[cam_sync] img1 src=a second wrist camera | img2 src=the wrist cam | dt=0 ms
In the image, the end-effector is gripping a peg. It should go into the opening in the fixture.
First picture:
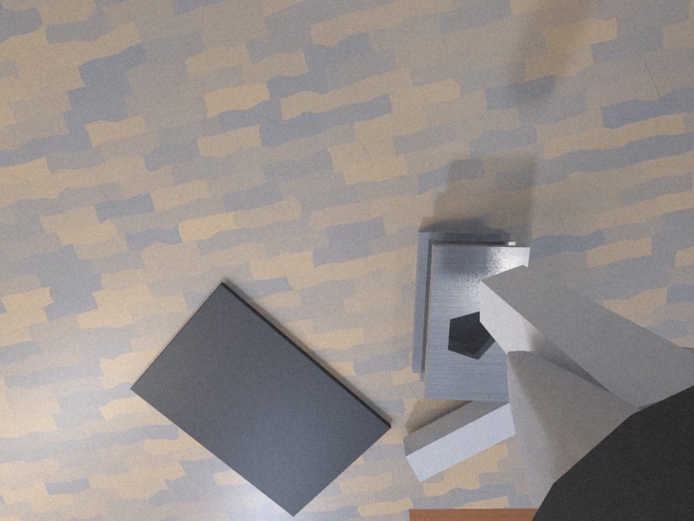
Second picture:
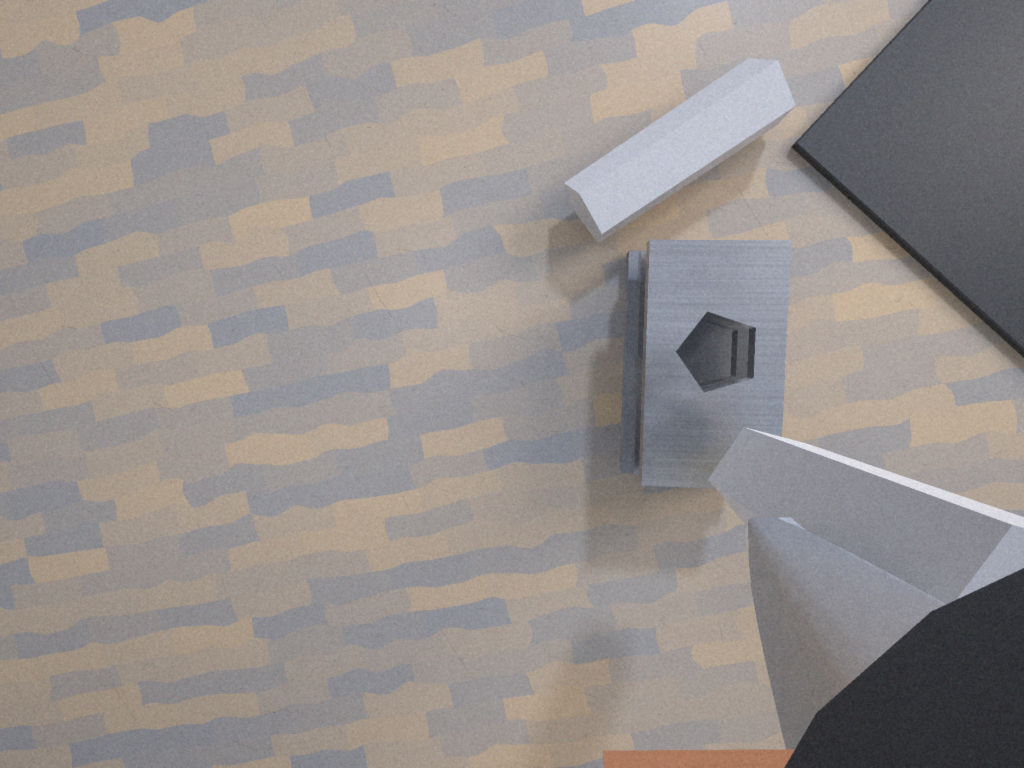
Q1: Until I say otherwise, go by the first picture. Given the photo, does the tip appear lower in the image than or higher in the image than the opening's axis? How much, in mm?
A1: 32.0 mm higher
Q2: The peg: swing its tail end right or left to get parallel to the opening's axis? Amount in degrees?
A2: 0.4° right
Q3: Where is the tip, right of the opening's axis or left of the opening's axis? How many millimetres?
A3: 0.4 mm right
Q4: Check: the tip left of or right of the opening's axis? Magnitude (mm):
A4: 0.4 mm right
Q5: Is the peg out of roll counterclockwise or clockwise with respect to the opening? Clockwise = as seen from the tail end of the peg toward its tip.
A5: Counterclockwise
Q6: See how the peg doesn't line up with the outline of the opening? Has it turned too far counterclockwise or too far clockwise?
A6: counterclockwise
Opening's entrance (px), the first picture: [471, 335]
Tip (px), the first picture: [510, 299]
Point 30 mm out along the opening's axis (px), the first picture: [492, 364]
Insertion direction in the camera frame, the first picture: [0.05, -0.21, 0.98]
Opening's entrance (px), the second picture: [719, 352]
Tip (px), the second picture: [763, 477]
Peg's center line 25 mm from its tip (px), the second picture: [811, 504]
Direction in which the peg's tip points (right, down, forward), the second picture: [0.07, -0.05, 1.00]
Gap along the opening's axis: 40.1 mm
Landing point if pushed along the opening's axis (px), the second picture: [714, 449]
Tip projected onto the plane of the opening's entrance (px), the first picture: [477, 273]
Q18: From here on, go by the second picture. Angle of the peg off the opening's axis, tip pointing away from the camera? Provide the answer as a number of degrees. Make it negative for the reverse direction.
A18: -0.4
